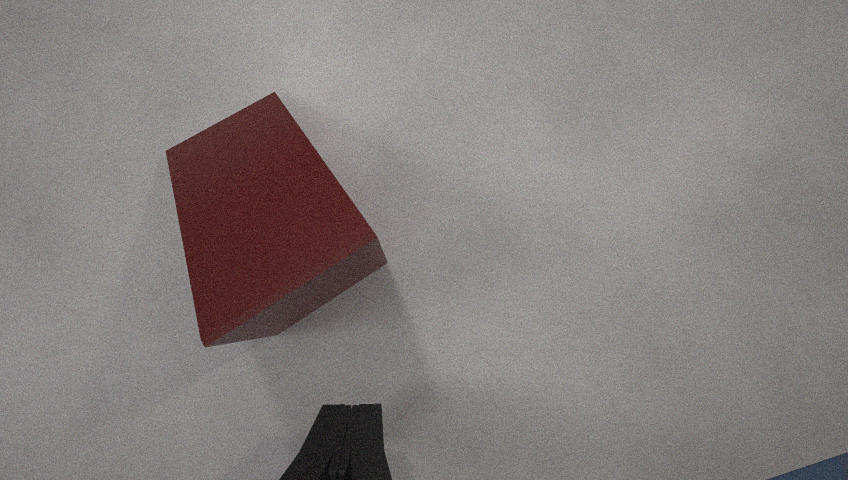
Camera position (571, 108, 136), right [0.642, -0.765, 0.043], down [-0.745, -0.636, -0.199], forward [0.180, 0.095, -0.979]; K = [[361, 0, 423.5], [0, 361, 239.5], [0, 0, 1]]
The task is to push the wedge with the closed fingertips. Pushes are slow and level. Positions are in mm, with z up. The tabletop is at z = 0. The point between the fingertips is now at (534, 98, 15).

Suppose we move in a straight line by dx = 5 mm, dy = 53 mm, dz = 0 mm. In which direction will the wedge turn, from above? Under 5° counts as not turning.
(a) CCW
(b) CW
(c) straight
b
